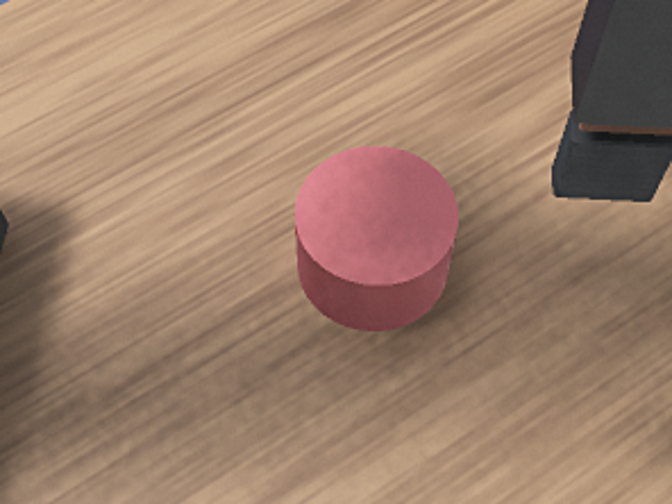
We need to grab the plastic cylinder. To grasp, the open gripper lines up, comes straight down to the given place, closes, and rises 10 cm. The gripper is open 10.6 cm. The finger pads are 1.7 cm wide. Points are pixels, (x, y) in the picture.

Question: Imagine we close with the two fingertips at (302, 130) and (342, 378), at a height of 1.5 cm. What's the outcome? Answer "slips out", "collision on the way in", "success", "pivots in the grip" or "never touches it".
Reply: success
